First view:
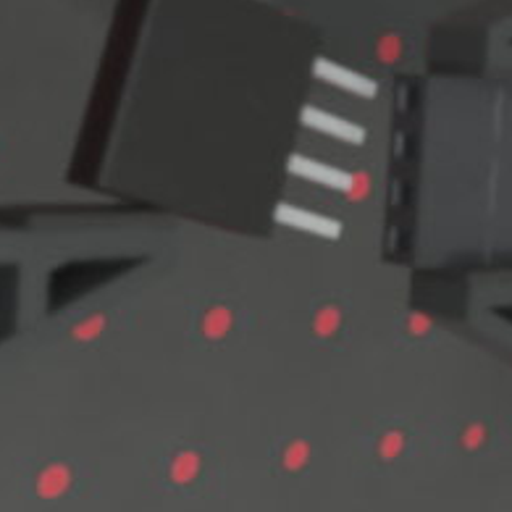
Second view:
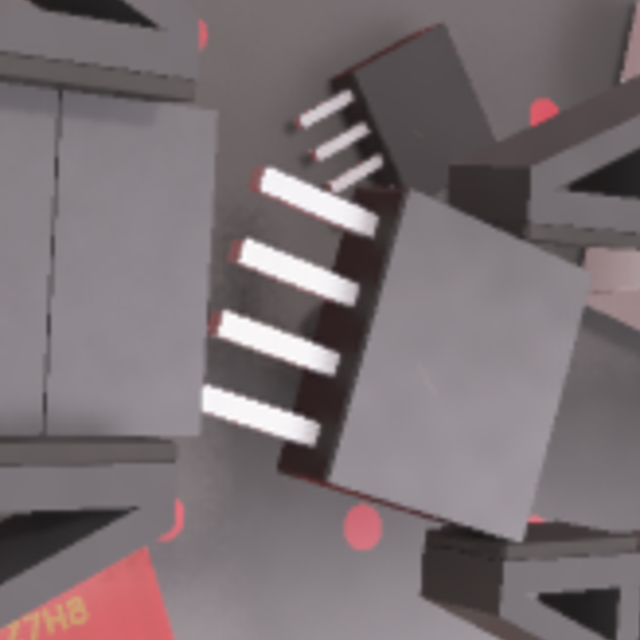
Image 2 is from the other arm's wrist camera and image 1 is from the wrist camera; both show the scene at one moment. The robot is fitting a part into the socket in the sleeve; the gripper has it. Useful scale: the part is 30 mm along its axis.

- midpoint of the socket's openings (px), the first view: (404, 169)
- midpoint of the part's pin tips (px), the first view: (352, 159)
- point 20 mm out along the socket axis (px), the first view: (252, 168)
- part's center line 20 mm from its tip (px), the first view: (202, 103)
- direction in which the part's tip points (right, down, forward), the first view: [0.64, 0.28, 0.72]
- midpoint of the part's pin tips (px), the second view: (226, 285)
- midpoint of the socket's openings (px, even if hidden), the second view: (185, 271)
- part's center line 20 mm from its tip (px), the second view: (439, 368)
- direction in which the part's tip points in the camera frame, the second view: [-0.65, -0.27, -0.71]
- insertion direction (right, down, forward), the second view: [-0.68, -0.01, -0.73]
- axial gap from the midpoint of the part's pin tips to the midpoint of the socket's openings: 5.1 mm
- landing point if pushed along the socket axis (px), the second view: (161, 282)
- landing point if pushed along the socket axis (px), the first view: (387, 160)
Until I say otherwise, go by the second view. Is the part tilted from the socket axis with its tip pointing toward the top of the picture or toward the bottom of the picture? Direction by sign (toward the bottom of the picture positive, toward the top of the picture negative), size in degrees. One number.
-15
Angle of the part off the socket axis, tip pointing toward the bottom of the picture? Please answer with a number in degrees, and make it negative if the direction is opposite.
-15
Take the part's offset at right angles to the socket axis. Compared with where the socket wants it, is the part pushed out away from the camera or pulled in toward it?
Pushed out
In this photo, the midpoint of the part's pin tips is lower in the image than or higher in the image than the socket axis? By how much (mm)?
0.8 mm lower
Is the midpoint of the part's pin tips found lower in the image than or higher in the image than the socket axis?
lower
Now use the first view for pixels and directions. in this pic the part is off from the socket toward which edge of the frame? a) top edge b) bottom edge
a
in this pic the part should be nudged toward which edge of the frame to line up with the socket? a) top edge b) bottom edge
b
